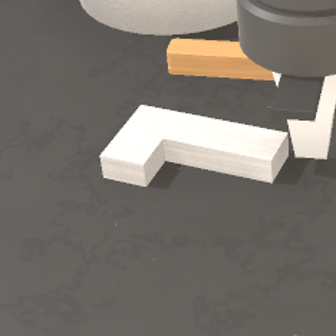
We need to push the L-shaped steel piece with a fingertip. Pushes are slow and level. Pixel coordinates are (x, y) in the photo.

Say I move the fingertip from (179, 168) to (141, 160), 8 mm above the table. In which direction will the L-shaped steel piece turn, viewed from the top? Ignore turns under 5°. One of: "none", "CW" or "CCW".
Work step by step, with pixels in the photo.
In the photo, it goes mostly left.
The center of mass is at (189, 145).
The push's line passes below the center of mass.
Pushing left, below the center of mass, turns it clockwise.
Answer: CW
